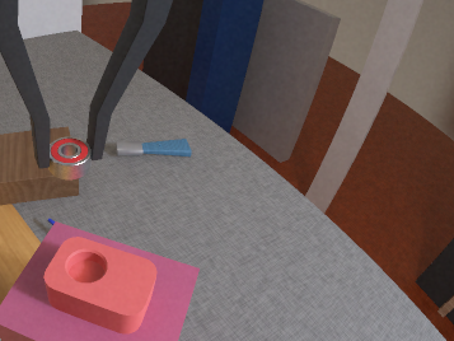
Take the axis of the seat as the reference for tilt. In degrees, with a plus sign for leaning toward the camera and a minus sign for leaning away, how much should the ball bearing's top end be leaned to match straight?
-6°
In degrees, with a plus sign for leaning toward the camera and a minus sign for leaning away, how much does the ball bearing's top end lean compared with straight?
+6°
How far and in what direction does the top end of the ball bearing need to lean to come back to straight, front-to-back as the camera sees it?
6° away from the camera
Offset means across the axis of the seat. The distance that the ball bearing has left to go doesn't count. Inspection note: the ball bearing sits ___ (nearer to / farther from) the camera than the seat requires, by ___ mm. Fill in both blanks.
Farther from, 20 mm
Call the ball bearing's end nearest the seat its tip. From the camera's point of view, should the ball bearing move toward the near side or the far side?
Toward the near side.
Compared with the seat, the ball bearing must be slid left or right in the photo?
Right
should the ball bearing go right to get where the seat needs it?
yes
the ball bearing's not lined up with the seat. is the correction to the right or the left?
to the right
